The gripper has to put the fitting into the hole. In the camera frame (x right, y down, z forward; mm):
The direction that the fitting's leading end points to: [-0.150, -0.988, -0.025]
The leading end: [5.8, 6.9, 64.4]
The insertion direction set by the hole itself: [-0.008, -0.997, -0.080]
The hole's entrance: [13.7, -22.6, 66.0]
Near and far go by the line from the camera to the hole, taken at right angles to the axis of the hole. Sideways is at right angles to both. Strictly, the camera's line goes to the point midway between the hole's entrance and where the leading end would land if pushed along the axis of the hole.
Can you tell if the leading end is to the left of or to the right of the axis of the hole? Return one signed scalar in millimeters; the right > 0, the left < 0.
-7

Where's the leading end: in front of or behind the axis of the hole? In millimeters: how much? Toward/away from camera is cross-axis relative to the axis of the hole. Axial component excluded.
in front, 5 mm

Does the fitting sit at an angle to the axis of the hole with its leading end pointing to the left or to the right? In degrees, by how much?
left, 8.5°

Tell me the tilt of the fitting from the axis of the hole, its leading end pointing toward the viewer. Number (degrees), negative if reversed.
-1.9
